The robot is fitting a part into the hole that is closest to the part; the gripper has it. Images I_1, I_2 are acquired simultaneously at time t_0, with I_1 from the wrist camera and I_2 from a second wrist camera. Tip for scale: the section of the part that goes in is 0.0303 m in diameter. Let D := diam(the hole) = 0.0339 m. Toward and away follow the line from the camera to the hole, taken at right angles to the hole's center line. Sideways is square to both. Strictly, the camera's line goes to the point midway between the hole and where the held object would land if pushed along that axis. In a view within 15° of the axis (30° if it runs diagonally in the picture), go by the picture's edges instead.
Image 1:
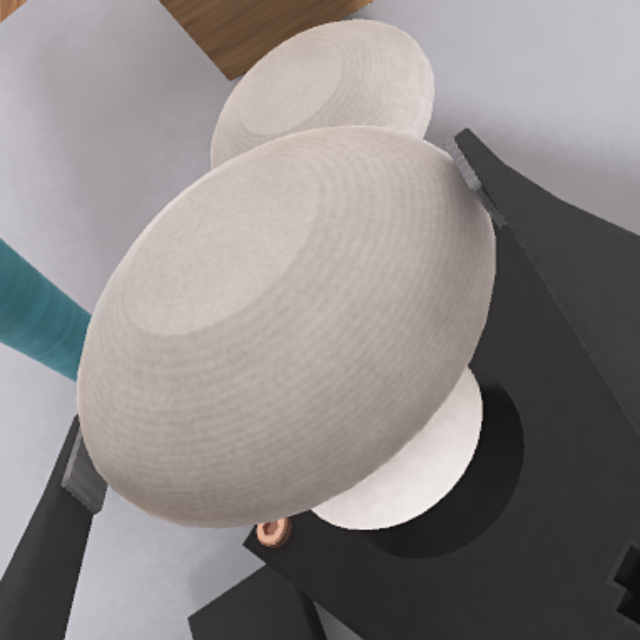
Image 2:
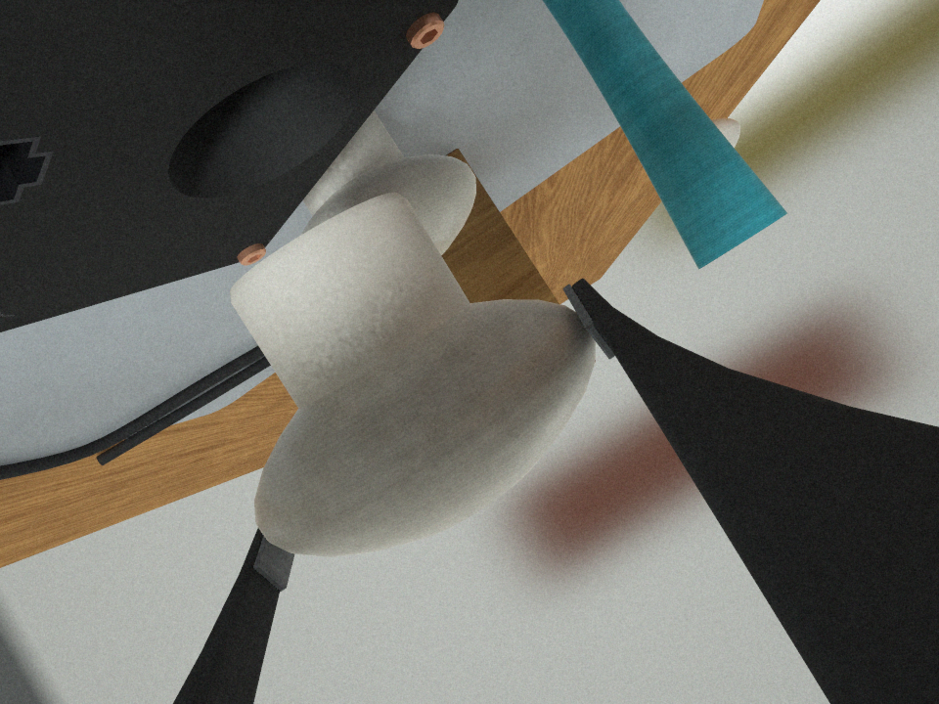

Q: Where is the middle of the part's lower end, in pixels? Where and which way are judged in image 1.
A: (388, 434)
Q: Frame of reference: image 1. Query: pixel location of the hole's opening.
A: (425, 454)
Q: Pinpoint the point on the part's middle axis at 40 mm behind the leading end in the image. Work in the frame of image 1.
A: (238, 262)
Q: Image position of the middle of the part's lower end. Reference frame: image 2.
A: (315, 243)
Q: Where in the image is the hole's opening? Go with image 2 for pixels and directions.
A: (268, 135)
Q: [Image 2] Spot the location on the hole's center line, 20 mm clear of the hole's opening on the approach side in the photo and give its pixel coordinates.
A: (334, 239)
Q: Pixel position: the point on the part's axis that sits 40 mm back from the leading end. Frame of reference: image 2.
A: (454, 466)
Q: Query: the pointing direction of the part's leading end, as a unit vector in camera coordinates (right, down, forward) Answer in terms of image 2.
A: [-0.52, -0.85, -0.09]
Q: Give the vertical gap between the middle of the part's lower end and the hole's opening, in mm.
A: 20.9 mm
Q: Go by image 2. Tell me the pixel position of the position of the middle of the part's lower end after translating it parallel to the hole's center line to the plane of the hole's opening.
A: (243, 129)
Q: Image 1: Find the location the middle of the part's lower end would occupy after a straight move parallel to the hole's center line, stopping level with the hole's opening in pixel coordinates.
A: (446, 484)
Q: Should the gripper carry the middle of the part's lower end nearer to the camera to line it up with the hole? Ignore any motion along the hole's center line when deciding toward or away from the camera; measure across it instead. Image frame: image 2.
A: no
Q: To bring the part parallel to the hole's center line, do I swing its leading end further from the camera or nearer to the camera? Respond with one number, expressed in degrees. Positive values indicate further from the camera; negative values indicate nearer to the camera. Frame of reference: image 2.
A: 9
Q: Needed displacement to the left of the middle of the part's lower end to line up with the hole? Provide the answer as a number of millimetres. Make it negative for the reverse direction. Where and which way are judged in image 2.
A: -2.7
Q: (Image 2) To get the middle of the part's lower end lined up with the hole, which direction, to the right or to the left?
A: right
